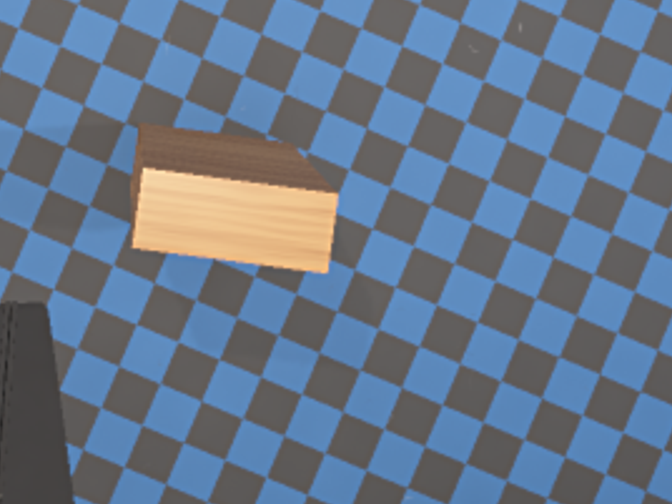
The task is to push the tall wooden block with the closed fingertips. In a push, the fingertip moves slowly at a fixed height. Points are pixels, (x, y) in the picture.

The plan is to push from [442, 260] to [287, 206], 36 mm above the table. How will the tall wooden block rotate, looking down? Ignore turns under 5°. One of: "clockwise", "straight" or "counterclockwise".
straight
